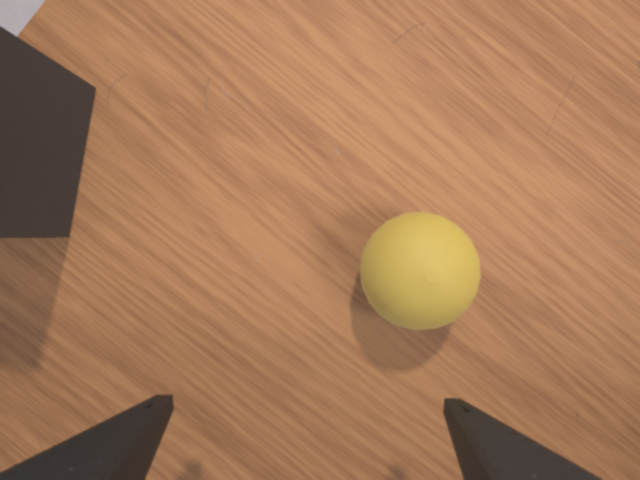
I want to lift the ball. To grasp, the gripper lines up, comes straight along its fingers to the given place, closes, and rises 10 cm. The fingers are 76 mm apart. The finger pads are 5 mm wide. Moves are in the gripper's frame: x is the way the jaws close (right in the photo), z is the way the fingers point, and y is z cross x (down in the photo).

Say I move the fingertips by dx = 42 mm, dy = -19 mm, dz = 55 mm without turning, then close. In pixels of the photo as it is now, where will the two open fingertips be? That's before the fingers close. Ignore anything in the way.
[324, 274] and [521, 275]

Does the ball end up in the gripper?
Yes
